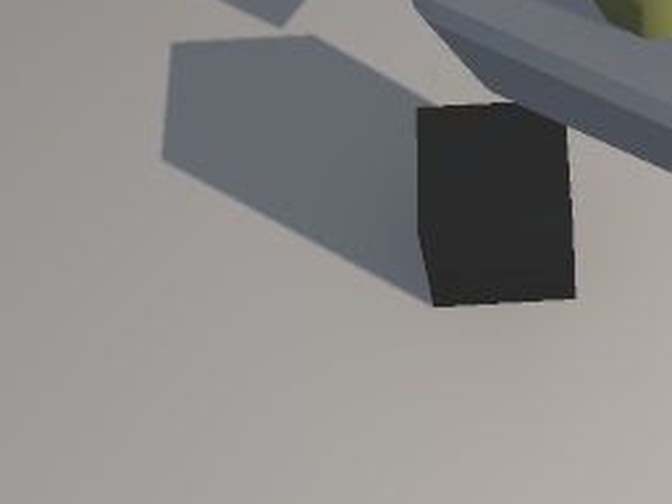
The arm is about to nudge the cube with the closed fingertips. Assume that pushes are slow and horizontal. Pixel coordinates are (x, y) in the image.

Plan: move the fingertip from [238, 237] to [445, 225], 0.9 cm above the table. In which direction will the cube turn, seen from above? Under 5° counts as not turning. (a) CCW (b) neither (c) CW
b
